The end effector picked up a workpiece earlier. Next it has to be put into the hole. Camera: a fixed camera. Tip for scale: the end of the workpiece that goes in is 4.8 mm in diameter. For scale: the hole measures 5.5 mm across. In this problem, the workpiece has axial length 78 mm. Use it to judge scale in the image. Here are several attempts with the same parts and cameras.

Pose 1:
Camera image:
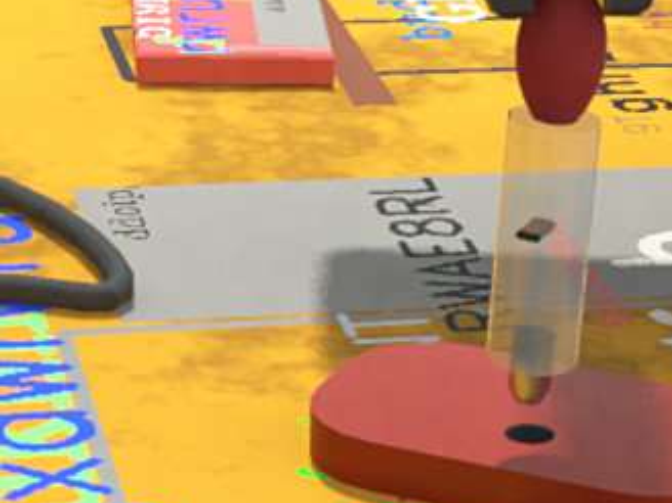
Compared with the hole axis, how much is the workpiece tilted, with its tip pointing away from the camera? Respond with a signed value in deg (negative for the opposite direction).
0.1

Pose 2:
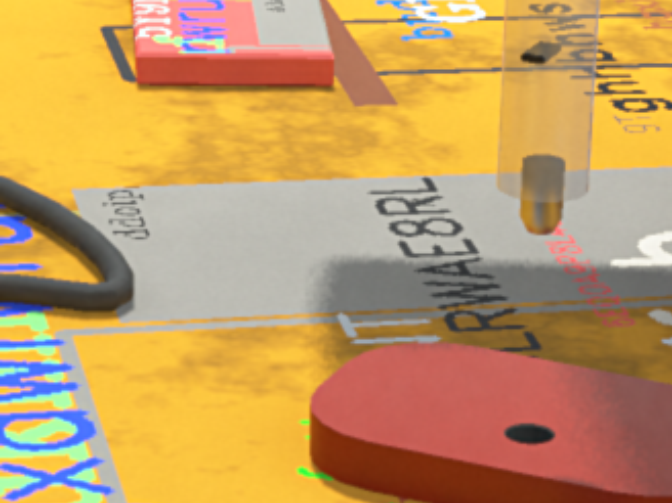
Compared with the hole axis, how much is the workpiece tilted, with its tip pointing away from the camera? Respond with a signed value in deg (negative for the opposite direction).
0.0

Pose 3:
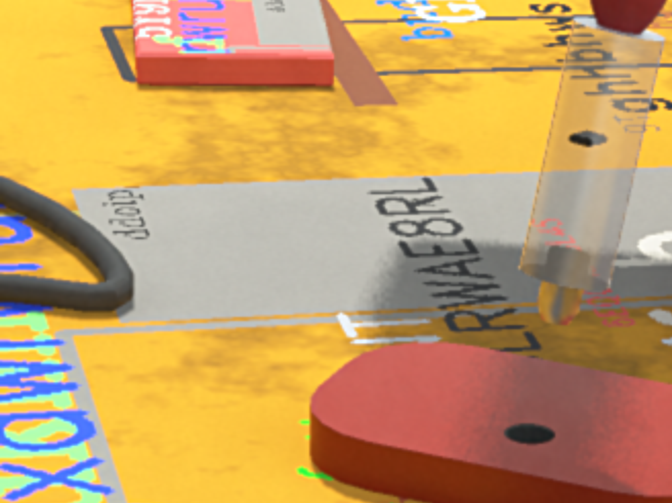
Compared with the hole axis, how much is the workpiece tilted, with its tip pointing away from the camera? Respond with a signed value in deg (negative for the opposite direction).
-9.5

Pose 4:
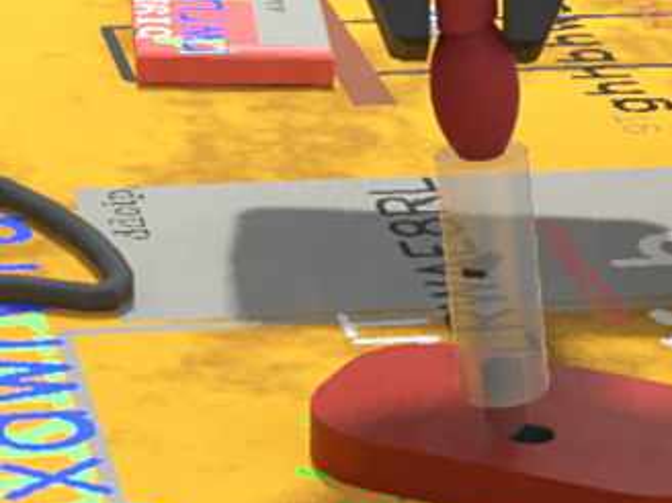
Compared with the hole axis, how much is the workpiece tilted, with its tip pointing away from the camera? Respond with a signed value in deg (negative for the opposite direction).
0.7

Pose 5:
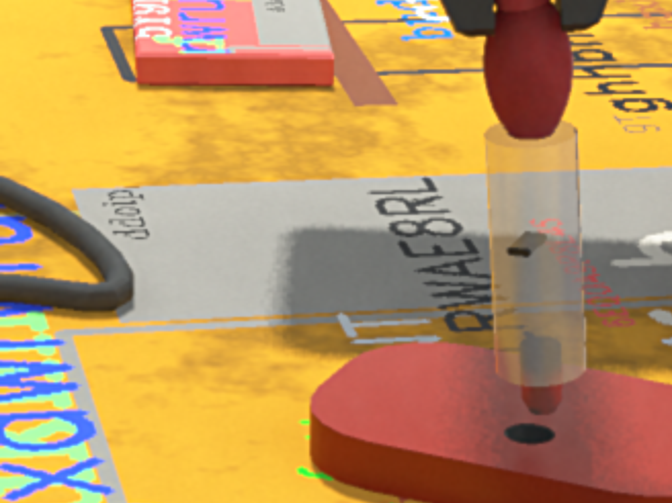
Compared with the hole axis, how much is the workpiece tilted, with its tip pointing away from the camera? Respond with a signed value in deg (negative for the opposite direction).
0.9
